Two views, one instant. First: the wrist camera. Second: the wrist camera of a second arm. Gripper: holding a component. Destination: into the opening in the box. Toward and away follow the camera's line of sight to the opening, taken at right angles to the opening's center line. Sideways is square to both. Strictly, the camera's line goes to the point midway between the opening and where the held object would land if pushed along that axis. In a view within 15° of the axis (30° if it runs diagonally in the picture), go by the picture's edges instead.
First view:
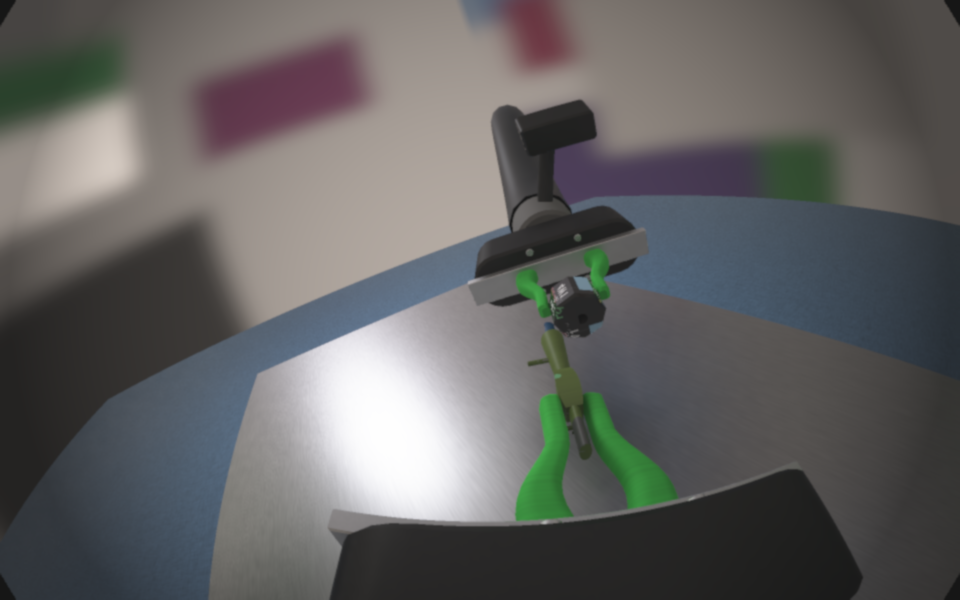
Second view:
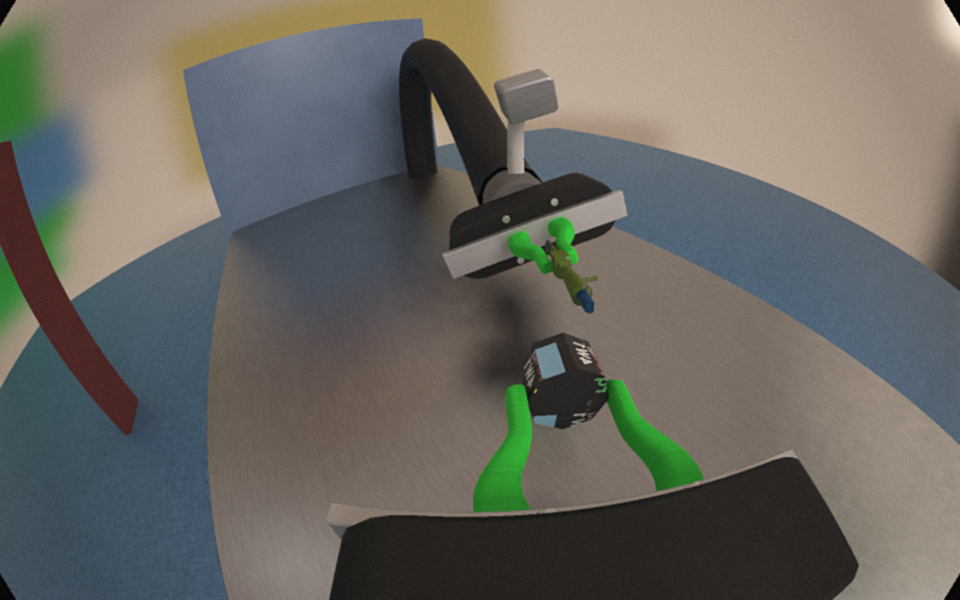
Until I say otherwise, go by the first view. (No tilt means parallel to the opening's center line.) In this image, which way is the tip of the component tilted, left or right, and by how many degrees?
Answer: Left, 3 degrees
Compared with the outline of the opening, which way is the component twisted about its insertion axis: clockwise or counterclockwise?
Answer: It's twisted clockwise.
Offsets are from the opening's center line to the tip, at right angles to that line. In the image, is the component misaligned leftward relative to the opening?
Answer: Yes
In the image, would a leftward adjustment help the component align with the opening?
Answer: No
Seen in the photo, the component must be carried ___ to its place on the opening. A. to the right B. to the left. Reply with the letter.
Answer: A
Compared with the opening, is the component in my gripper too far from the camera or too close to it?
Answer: It's too close to the camera.
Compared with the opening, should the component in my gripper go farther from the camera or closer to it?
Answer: It should go farther from the camera.
